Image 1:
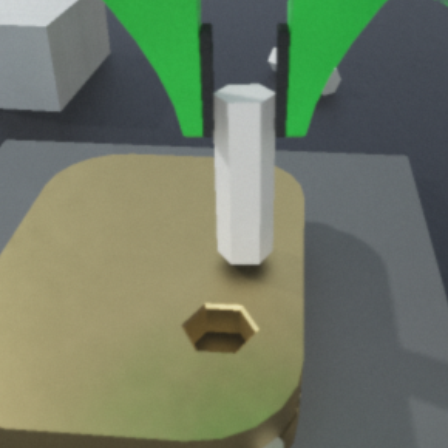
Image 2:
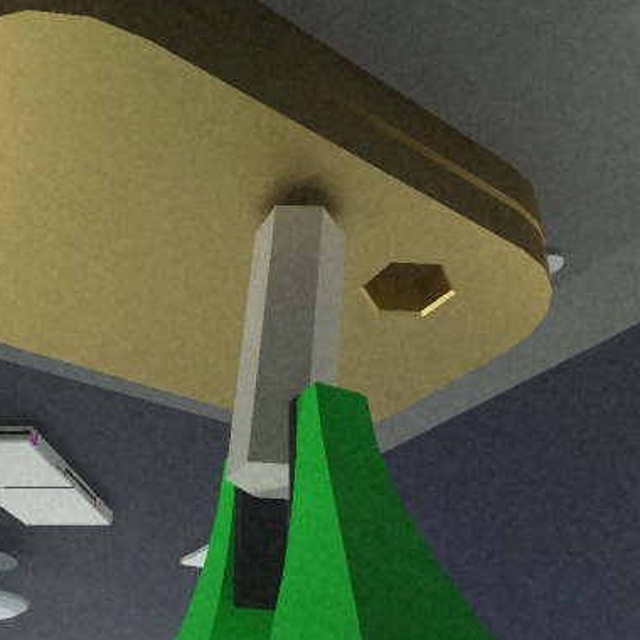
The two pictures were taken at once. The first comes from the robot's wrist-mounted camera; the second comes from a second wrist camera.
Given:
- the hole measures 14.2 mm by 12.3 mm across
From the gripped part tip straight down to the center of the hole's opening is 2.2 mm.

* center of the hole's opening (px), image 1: (219, 327)
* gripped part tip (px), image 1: (245, 250)
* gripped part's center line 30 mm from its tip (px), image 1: (244, 125)
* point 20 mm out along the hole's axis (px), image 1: (217, 246)
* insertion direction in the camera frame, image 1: [0.00, 0.83, 0.56]
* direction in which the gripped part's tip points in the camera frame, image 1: [0.01, 0.87, 0.50]
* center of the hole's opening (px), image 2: (407, 291)
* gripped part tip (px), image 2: (300, 235)
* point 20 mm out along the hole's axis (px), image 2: (414, 403)
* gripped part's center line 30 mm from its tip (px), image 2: (282, 430)
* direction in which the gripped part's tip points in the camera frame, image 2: [0.08, -0.92, 0.38]
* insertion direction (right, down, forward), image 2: [0.02, -0.93, 0.36]
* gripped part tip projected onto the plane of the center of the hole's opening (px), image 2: (300, 222)
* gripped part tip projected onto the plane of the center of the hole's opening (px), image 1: (245, 258)
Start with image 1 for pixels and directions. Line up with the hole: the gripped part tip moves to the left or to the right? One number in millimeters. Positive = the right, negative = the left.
-5.5
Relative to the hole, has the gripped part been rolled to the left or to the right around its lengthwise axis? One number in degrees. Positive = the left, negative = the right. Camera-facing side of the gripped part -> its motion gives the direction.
-4.7
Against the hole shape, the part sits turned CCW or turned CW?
CCW
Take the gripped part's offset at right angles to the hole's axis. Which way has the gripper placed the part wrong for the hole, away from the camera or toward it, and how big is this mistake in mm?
Away from the camera, 22.2 mm.
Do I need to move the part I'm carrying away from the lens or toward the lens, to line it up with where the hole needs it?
I need to move it toward the lens.
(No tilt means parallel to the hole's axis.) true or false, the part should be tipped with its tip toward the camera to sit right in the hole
false
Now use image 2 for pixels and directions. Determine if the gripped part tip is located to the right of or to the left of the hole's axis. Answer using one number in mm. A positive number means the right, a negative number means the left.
-15.5
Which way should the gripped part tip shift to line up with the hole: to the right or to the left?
right
